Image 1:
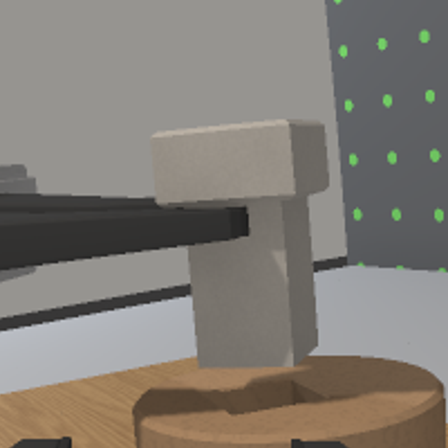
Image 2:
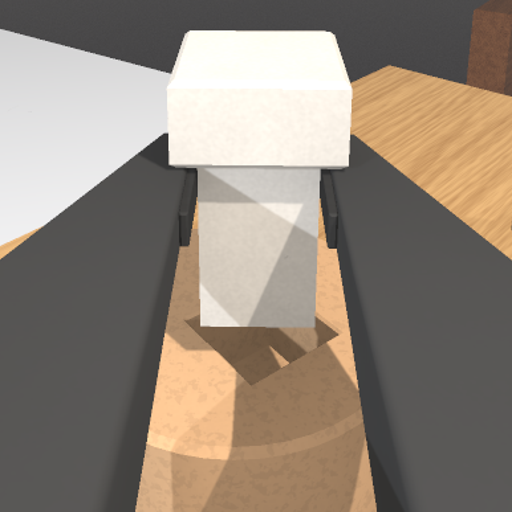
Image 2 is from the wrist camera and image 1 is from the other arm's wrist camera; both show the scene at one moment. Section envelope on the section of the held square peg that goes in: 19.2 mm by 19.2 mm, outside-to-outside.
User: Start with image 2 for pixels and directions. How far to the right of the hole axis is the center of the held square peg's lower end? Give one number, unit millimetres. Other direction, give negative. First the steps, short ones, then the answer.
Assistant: Leading end at [257, 291], hole at [261, 325]
Gap along the axis ≈ 7.7 mm
Pushed straight in, it lands at [257, 327]
Its miss has a component of 4.0 px to the left
Scale that way ≈ 5.44 px/mm
Offset = 4.0 / 5.44 = 0.7 mm
So: -0.7
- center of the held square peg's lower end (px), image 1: [260, 356]
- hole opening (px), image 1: [264, 394]
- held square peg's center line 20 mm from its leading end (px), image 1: [252, 256]
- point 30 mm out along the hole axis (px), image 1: [252, 244]
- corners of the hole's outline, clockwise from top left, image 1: [201, 392], [291, 377], [331, 397], [233, 414]
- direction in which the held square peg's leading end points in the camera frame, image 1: [0.09, 0.98, 0.17]
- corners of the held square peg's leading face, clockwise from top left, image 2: [208, 259], [307, 260], [314, 327], [200, 326]
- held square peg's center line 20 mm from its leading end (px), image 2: [258, 192]
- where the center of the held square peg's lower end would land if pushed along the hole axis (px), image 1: [263, 393]
